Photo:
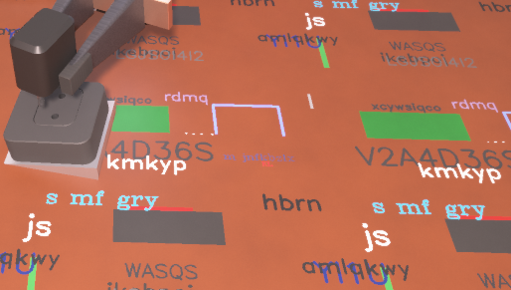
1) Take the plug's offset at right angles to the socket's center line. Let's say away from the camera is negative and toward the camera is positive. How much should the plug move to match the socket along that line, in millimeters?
+1.7 mm
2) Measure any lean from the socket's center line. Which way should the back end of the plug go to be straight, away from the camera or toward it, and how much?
Away from the camera, 2 degrees.
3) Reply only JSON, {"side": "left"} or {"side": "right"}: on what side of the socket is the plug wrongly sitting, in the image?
{"side": "left"}
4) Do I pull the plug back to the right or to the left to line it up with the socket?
right
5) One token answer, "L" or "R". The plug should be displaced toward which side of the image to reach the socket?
R
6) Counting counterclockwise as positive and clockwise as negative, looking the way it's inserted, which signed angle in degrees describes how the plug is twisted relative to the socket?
-19°
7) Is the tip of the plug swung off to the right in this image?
No.
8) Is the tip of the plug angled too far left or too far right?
Too far left
